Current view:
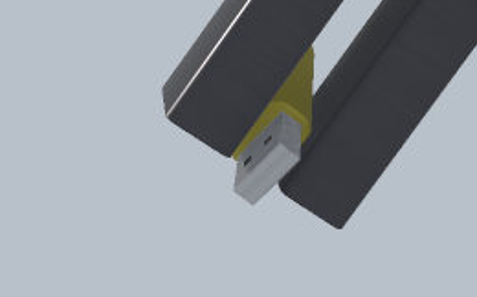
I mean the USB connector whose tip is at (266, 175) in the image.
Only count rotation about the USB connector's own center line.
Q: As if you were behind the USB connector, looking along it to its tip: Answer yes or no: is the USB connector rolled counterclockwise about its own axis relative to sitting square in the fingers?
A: yes

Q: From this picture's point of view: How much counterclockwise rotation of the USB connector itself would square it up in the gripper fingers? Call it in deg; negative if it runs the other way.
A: 5

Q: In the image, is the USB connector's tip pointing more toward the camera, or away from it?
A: toward
